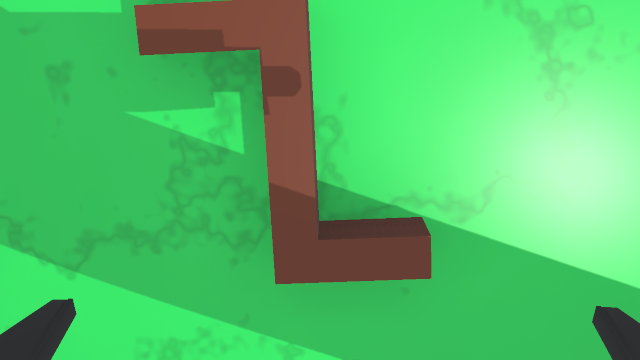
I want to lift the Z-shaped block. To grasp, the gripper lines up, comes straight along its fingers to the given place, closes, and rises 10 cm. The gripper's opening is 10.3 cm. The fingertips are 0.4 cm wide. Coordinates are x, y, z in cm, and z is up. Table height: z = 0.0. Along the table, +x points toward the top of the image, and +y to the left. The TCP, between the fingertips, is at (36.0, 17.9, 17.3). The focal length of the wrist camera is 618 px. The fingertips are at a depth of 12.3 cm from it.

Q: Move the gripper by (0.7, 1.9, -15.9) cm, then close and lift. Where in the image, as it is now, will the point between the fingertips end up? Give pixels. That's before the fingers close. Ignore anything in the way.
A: (291, 141)

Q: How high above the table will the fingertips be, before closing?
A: 1.5 cm

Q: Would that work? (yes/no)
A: yes

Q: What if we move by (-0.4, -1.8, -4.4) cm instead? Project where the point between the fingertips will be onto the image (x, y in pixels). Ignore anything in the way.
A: (399, 254)
